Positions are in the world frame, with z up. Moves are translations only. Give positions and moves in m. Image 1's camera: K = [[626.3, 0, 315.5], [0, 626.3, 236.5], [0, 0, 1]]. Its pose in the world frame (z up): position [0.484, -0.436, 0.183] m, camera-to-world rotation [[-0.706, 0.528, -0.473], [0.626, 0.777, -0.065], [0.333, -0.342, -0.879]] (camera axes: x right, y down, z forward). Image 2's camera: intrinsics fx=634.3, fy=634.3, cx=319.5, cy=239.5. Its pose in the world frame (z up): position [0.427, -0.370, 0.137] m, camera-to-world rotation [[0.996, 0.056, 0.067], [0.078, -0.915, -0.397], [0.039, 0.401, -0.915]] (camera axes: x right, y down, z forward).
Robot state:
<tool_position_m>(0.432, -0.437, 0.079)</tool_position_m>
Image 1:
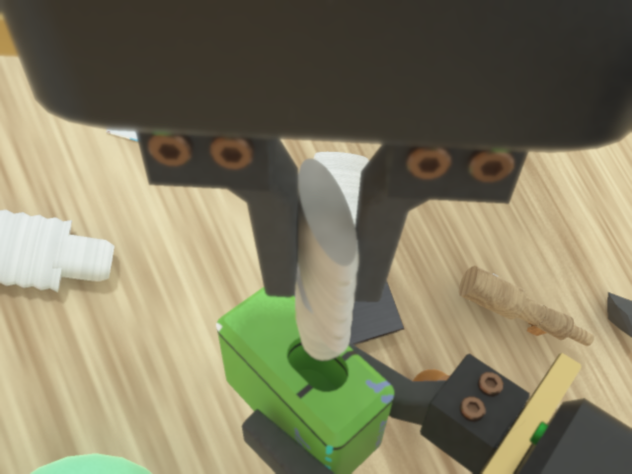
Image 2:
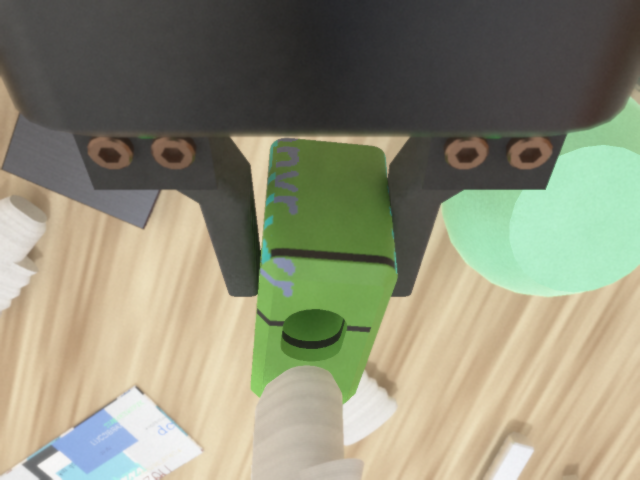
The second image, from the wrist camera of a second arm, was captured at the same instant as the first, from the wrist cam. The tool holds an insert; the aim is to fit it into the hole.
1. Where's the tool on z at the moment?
0.079 m
